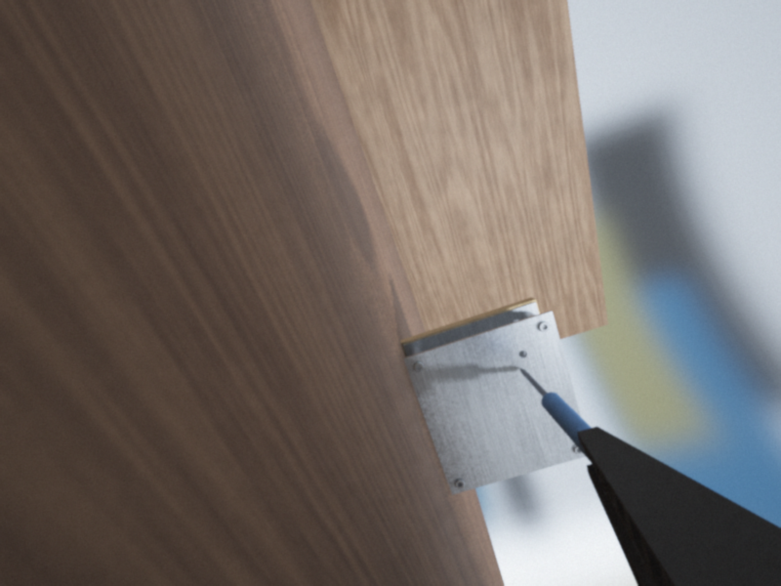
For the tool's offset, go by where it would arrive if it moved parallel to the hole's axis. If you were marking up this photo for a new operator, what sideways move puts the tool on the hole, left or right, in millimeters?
Right, 0.8 mm
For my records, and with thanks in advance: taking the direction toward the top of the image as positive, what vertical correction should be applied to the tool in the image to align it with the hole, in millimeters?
+6.8 mm
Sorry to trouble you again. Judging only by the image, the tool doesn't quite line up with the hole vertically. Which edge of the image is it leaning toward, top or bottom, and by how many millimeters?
Bottom, 6.8 mm
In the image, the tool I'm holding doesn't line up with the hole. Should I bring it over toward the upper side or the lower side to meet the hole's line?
upper
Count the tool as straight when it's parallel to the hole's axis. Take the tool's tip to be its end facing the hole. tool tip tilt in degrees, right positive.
-3.2
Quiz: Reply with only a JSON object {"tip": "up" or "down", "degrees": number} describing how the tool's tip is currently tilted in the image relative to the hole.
{"tip": "up", "degrees": 2.1}
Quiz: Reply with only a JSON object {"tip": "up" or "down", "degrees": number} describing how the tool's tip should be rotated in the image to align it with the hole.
{"tip": "down", "degrees": 2.1}
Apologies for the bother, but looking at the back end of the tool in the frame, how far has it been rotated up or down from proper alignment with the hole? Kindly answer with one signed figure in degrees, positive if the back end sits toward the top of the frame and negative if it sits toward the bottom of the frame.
-2.1°
